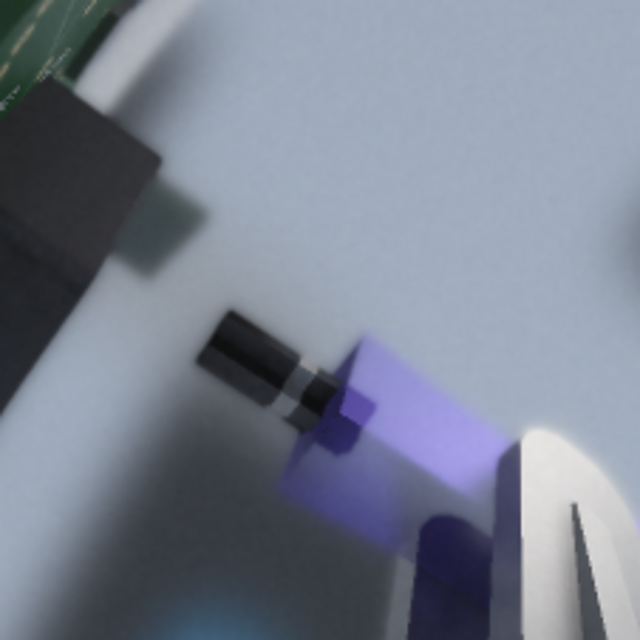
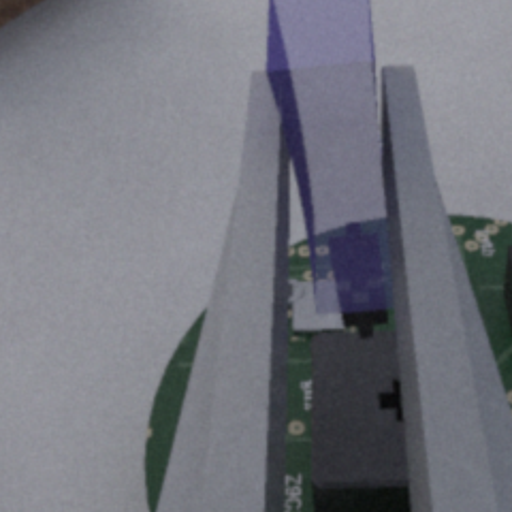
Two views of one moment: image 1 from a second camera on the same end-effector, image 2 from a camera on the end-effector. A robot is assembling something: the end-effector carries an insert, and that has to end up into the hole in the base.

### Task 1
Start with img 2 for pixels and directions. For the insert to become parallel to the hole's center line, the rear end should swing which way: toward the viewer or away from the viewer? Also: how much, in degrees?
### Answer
6° away
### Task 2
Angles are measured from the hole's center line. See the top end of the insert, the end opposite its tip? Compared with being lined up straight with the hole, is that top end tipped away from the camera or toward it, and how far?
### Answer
Toward the camera, 6 degrees.
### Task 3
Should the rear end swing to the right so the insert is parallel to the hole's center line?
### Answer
Yes
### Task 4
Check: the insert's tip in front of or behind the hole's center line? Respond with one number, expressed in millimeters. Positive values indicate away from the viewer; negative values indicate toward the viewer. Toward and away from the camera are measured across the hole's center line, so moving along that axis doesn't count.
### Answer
2
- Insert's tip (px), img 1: (209, 334)
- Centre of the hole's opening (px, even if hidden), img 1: (59, 317)
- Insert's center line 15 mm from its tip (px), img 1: (390, 452)
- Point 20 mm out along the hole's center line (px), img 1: (299, 476)
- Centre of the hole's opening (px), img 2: (404, 399)
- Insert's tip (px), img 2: (365, 320)
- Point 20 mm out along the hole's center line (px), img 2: (407, 260)
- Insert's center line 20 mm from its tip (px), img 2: (344, 182)
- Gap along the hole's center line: 9 mm
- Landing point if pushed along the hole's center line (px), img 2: (366, 379)
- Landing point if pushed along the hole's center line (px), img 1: (99, 258)
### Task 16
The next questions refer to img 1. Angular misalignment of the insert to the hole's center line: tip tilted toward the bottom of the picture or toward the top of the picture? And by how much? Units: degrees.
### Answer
1° down
